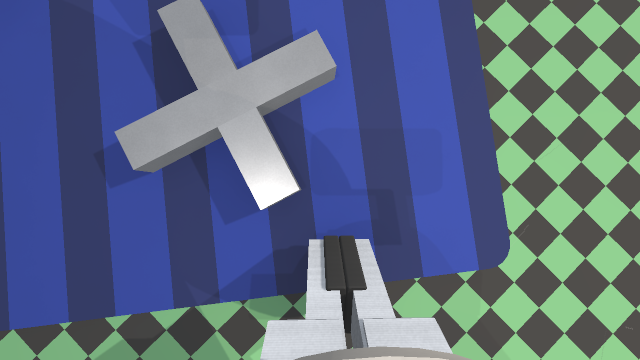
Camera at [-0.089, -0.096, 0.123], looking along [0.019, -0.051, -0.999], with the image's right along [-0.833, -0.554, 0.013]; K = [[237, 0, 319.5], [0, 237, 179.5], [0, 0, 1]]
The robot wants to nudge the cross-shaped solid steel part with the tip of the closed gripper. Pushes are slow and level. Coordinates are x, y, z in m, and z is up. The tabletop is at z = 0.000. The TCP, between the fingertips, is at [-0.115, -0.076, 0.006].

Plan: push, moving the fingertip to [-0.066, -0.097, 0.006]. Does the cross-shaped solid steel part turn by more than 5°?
No.

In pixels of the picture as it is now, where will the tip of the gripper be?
[278, 165]

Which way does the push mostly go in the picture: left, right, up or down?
up

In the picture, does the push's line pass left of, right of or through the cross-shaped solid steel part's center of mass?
Through it

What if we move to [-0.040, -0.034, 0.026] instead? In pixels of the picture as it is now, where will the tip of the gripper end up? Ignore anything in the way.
[126, 252]

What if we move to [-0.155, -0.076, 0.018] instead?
[417, 314]

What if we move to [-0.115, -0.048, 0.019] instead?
[304, 320]

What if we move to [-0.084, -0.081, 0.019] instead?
[285, 215]
